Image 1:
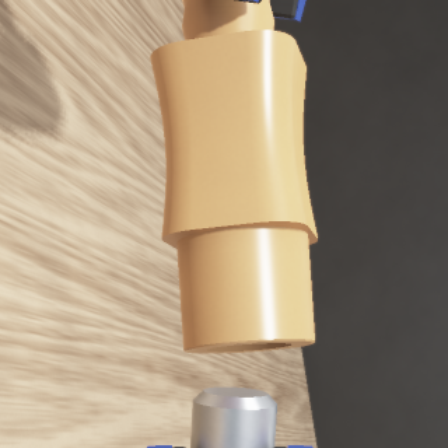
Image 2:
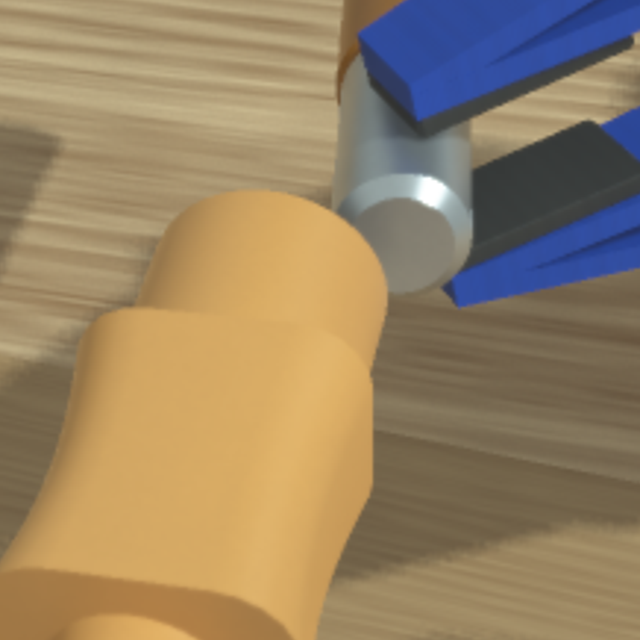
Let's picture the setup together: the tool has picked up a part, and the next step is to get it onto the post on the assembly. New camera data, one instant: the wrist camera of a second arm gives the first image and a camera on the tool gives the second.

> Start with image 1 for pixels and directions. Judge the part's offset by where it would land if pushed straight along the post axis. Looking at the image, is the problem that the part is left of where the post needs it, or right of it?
It's right of it.

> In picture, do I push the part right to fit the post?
No

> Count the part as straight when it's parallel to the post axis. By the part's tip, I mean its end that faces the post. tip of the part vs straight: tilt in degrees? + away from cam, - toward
-10.4°

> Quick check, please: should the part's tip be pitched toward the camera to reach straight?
No

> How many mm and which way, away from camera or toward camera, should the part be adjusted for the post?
12 mm toward the camera.

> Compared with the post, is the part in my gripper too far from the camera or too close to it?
It's too far from the camera.

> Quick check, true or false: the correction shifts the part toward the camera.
True

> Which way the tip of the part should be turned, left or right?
It should be turned to the left.

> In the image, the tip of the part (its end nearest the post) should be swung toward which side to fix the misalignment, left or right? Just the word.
left
